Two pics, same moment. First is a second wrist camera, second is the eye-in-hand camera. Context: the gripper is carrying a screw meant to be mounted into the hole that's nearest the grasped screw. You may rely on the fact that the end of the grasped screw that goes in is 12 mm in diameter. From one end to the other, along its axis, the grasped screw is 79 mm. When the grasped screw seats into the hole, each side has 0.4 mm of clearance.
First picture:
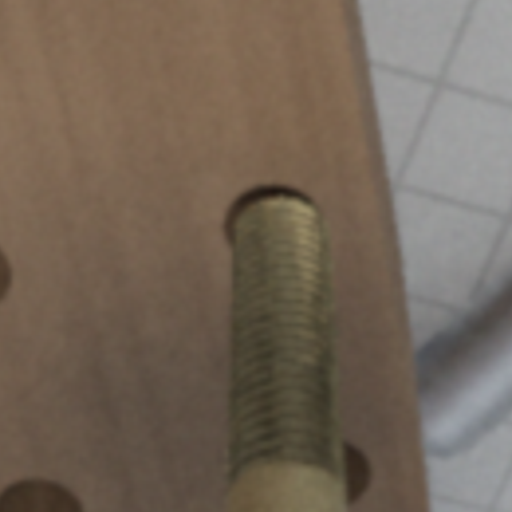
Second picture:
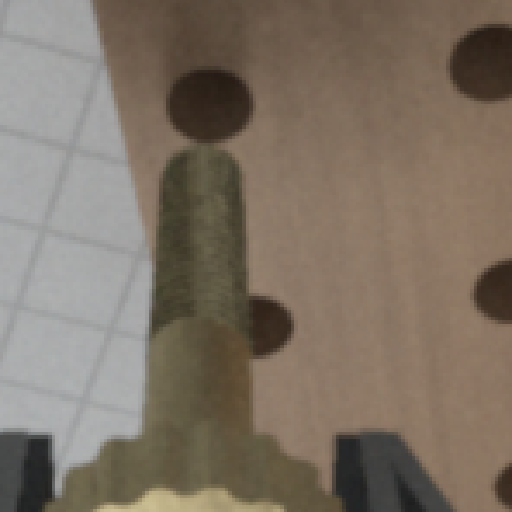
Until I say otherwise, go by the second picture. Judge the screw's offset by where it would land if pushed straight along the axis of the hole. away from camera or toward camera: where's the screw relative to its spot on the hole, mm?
away from camera, 5.5 mm

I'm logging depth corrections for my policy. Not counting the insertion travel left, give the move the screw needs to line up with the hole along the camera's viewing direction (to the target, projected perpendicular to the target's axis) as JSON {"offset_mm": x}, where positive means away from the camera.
{"offset_mm": -5.5}

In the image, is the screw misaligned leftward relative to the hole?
Yes

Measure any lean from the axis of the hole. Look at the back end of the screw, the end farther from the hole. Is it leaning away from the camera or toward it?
Toward it

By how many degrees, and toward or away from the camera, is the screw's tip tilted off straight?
6.4 degrees, away from the camera.
